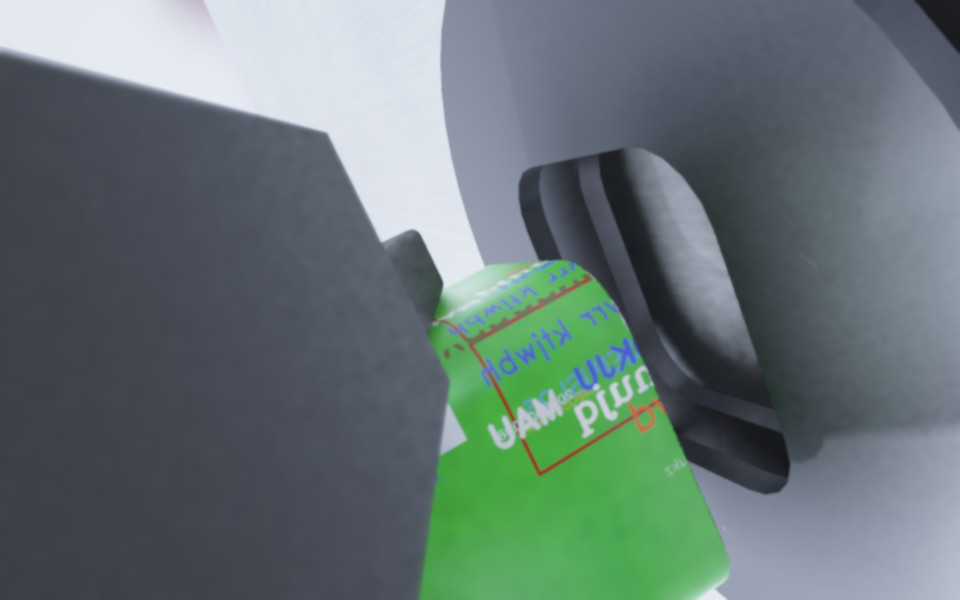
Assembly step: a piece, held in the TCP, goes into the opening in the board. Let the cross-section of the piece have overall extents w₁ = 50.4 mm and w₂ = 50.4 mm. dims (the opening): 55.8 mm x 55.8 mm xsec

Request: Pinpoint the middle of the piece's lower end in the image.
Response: (588, 404)
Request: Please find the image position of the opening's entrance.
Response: (632, 317)
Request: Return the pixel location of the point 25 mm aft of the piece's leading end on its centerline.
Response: (452, 486)
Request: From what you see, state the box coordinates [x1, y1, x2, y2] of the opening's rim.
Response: [503, 135, 811, 519]
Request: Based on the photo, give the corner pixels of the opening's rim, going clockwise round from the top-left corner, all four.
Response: (503, 173), (681, 135), (811, 519), (603, 421)
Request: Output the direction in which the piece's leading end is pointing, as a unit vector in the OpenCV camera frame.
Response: [0.85, -0.45, 0.26]
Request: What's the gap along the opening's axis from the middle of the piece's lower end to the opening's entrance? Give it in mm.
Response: 14.0 mm
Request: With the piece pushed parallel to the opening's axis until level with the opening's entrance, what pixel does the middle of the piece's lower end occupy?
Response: (657, 363)
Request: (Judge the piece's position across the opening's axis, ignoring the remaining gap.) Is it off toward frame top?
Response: No
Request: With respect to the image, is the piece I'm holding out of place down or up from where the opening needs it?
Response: down
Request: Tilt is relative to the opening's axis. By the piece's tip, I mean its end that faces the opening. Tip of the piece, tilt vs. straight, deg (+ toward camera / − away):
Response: 2°
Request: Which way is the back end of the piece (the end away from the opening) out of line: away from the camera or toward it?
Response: Away from the camera
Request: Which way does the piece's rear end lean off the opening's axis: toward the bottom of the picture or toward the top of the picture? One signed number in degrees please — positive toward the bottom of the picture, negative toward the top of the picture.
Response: 0
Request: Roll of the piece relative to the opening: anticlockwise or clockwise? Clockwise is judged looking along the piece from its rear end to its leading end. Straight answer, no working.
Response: anticlockwise
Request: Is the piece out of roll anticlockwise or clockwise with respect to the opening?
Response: anticlockwise
